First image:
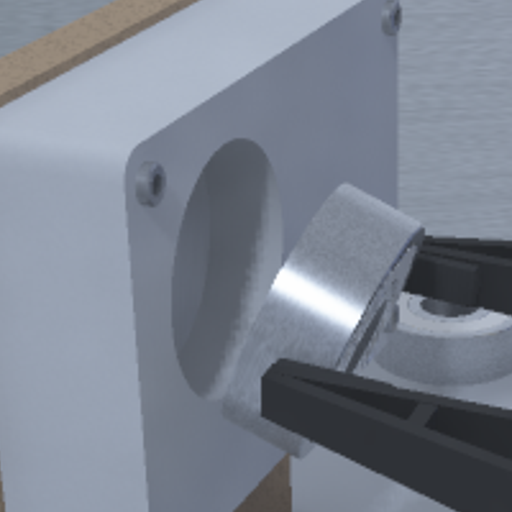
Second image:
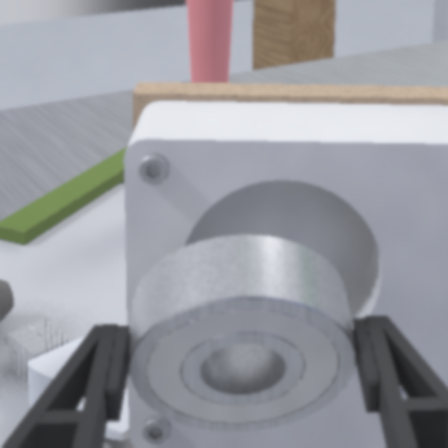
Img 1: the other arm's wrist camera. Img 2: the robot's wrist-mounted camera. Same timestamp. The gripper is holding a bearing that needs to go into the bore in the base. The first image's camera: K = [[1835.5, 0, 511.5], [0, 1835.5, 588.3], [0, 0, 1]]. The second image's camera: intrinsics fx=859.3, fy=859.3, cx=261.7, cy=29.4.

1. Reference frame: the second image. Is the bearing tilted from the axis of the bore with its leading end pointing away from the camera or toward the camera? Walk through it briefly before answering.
If it were straight, the bearing would be seen about 30° from end-on
It's seen about 53° from end-on
Its rear end leans 53 - 30 = 23° away from the camera, so its leading end points toward the camera
So: Toward
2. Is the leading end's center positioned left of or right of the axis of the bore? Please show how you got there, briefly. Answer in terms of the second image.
Leading end at (240,307), bore at (281,274)
Gap along the axis ≈ 12.0 mm
Pushed straight in, it lands at (241,273)
Its miss has a component of 39.7 px left
Scale that way ≈ 5.33 px/mm
Offset = 39.7 / 5.33 = 7.4 mm
So: Left
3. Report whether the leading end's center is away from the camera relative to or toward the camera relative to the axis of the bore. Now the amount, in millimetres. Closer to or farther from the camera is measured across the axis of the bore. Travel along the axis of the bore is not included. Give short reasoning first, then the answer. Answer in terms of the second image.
The second image: leading end at (240,307), bore at (281,274)
The first image: leading end at (286,302), bore at (230,271)
Let g be the gap along the axis, d the offset away from the second image's camera, and s the offset to the right in the second image
s ≈ -7.4 mm
In the second image it looks 5.1 mm out along the axis: 0.47 g + 0.88 d + 0.04 s = 5.1
In the first image it looks 8.3 mm out along the axis: 0.92 g + 0.18 d + 0.36 s = 8.3
Solving: g = 12.0 mm, d = -0.3 mm
So: 0.3 mm toward
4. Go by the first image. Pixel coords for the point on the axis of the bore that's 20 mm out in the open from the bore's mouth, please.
(359,292)
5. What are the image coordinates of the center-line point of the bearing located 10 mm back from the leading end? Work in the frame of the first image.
(349,336)
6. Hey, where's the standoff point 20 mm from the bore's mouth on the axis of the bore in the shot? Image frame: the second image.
(284,334)
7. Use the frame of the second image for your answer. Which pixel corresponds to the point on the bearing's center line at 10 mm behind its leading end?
(242,358)
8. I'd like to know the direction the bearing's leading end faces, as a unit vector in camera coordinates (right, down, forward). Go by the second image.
[-0.06, -0.58, 0.81]
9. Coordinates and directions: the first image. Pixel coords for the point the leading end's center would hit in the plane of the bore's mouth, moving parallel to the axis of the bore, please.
(207,289)
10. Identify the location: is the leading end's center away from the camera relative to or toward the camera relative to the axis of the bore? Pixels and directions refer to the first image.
Toward
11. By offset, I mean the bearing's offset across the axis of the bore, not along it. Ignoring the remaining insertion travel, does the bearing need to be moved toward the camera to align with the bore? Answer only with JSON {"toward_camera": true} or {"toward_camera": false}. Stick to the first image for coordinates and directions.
{"toward_camera": false}
